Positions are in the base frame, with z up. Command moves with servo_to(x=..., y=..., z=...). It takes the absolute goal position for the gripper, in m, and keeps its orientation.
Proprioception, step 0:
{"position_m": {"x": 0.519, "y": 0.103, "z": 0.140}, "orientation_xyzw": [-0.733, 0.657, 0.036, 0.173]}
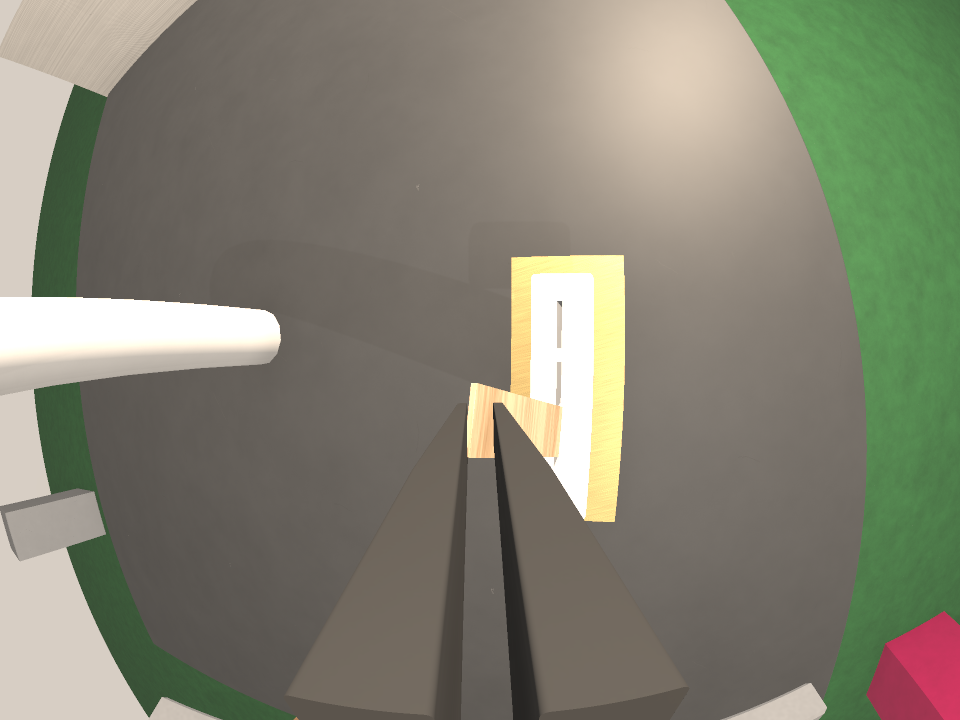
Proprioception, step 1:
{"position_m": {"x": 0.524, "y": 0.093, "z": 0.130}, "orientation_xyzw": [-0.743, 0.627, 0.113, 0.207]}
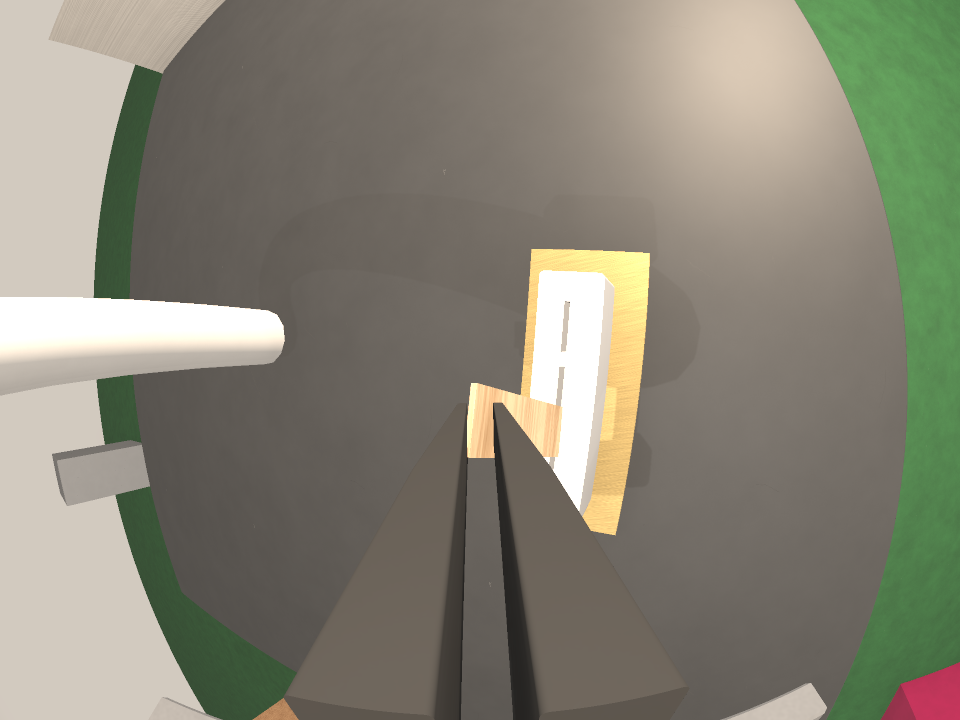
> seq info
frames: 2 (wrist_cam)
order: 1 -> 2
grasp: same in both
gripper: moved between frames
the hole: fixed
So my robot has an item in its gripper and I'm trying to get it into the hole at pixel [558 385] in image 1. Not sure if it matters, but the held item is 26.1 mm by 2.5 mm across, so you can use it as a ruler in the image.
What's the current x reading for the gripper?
0.524 m

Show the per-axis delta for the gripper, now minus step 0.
{"x": 0.005, "y": -0.010, "z": -0.010}

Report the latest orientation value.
[-0.743, 0.627, 0.113, 0.207]
